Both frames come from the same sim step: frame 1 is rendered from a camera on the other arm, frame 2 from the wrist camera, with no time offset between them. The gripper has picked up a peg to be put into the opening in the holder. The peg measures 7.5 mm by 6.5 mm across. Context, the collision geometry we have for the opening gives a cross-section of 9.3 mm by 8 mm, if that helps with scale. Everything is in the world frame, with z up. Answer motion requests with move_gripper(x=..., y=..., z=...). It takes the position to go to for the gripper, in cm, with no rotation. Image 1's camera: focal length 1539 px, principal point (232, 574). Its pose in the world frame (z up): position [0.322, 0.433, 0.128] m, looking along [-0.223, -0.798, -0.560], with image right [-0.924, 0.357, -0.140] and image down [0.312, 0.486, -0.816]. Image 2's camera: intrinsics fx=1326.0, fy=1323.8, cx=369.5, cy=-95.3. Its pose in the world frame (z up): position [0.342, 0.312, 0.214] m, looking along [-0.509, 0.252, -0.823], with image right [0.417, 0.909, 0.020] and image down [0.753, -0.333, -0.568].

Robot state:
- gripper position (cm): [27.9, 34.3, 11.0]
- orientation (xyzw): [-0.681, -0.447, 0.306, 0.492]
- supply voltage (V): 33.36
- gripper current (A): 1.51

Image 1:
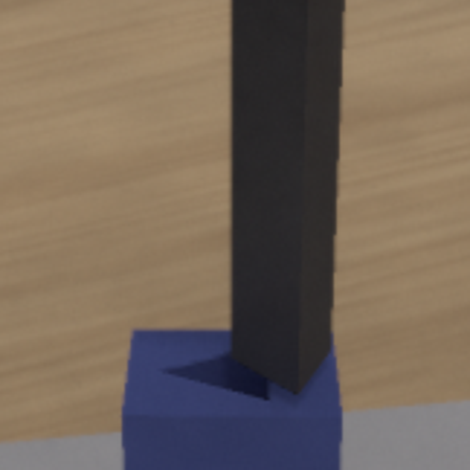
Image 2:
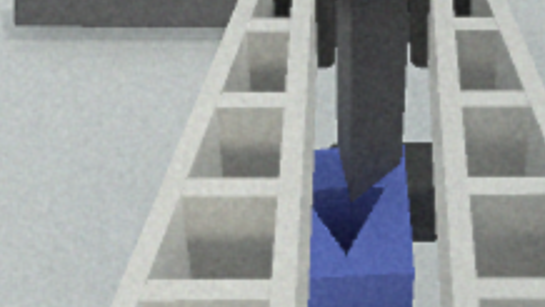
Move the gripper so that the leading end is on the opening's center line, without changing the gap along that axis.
move_gripper(x=28.2, y=33.9, z=11.1)
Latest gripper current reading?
1.51 A
